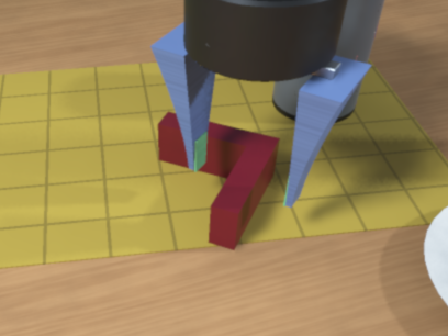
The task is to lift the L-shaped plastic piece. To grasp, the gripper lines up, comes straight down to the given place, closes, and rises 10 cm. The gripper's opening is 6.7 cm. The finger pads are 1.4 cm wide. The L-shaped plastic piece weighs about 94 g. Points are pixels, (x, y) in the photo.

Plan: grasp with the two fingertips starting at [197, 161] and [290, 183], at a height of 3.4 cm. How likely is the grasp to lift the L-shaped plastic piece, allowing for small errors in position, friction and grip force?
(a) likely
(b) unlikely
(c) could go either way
c
